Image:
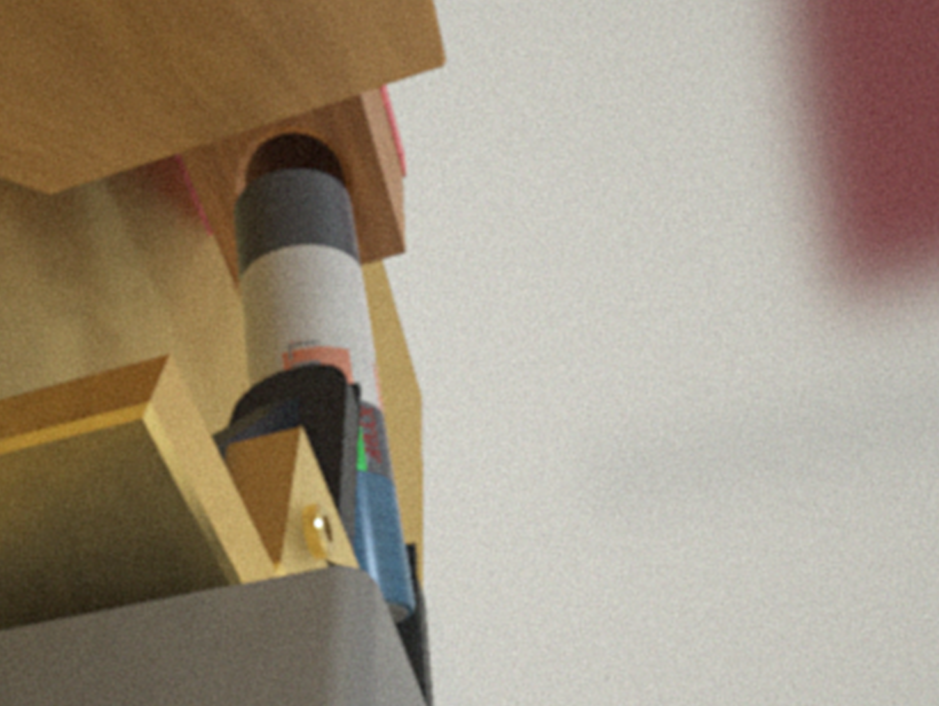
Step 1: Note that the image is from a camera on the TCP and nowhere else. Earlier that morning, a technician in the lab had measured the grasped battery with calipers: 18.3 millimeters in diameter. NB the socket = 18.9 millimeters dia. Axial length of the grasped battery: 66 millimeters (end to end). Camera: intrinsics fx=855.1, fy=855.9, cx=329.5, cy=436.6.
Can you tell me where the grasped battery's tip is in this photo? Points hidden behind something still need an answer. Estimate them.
[291, 208]
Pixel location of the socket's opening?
[294, 186]
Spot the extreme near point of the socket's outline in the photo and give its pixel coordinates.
[308, 136]
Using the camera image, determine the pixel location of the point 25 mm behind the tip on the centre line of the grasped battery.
[308, 345]
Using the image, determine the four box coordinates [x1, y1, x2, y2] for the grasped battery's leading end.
[233, 167, 349, 245]
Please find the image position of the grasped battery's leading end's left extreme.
[233, 205]
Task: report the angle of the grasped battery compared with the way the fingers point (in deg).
32°
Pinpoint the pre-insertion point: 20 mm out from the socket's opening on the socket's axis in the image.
[283, 226]
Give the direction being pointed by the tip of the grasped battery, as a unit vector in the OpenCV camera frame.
[-0.12, -0.90, 0.42]
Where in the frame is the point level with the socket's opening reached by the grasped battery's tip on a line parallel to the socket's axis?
[305, 159]
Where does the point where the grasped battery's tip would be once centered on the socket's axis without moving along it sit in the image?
[279, 239]
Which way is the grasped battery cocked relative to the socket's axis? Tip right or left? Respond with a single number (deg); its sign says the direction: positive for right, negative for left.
-17
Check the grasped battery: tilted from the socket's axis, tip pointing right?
No
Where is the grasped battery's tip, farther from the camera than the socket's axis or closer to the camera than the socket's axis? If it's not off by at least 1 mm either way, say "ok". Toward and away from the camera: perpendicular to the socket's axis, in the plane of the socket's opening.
Closer
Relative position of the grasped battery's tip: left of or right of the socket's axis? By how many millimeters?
Right, 0.5 mm
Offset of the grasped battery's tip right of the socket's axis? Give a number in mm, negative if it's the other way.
0.5
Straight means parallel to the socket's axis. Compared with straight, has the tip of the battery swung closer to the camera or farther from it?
closer
